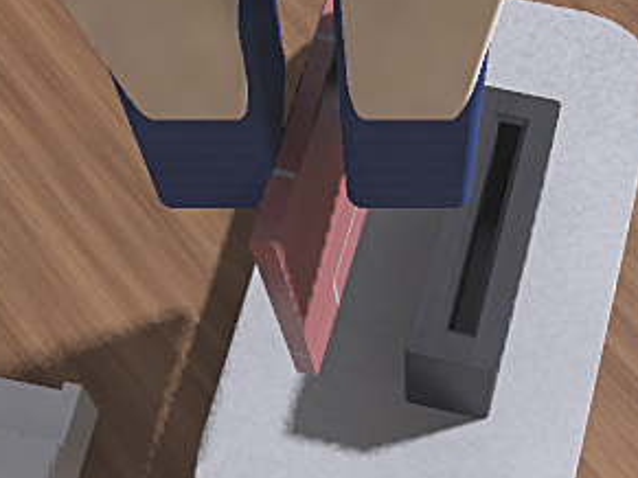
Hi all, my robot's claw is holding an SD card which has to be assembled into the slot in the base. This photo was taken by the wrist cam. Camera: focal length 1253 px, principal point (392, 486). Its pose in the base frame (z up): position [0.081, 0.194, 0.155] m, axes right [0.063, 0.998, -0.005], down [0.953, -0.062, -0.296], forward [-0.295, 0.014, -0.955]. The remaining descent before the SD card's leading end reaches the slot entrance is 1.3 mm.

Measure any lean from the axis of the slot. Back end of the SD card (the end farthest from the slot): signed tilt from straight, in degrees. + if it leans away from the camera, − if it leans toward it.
-5.4°
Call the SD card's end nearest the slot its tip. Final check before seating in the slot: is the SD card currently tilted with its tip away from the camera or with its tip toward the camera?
It is tilted with its tip 5.4° away from the camera.
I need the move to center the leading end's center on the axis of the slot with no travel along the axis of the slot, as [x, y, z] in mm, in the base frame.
[-4.2, 14.8, 0.0]
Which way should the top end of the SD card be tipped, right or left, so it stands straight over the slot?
It should be tipped right.
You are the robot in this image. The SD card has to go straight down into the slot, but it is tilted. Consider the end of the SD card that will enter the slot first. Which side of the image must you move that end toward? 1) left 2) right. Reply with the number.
1
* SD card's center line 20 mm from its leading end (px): (322, 170)
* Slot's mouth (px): (485, 221)
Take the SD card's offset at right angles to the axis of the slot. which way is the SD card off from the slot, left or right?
left
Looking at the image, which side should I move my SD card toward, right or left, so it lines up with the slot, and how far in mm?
Right, 14.3 mm
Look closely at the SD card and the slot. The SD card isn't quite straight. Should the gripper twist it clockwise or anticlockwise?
anticlockwise
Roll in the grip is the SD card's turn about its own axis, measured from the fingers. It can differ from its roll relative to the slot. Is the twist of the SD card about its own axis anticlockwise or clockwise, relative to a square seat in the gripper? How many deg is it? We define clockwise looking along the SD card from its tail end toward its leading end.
15.5 deg clockwise
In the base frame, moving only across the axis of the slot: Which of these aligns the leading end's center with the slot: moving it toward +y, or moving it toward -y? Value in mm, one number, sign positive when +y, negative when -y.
14.8
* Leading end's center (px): (340, 262)
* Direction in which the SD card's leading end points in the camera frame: [0.04, 0.21, 0.98]
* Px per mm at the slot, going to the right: 9.9
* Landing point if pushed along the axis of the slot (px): (341, 267)
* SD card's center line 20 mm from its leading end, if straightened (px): (330, 150)
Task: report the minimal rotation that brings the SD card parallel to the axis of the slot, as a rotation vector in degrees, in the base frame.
[-2, -5, 0]
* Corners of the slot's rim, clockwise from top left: (499, 117), (522, 122), (470, 331), (446, 326)
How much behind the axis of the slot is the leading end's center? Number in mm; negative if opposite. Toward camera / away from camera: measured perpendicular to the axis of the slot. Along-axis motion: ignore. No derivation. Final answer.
-5.5
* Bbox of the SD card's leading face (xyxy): [296, 151, 383, 377]
